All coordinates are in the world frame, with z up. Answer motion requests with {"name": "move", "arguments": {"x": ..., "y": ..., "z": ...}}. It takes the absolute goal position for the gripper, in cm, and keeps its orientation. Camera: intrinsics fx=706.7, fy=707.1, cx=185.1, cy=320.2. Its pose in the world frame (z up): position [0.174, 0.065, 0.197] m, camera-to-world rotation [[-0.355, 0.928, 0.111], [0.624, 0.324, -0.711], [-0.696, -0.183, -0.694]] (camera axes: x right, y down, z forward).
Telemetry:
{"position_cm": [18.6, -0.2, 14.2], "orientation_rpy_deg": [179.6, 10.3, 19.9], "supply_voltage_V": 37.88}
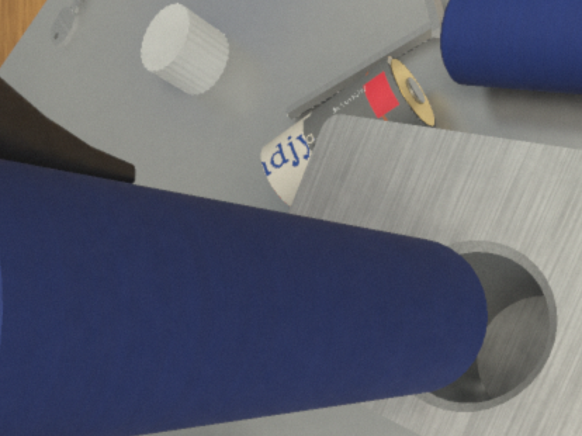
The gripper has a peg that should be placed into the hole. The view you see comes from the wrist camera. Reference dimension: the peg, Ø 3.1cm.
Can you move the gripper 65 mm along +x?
{"name": "move", "arguments": {"x": 25.1, "y": -0.2, "z": 14.2}}
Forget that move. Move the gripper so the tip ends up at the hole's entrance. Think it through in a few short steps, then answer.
Now at [18.6, -0.2, 14.2]
Move by [-0.2, 0.5, -1.2]
x: 18.6 - 0.2 = 18.4
y: -0.2 + 0.5 = 0.3
z: 14.2 - 1.2 = 13.0
Final answer: {"name": "move", "arguments": {"x": 18.4, "y": 0.3, "z": 13.0}}
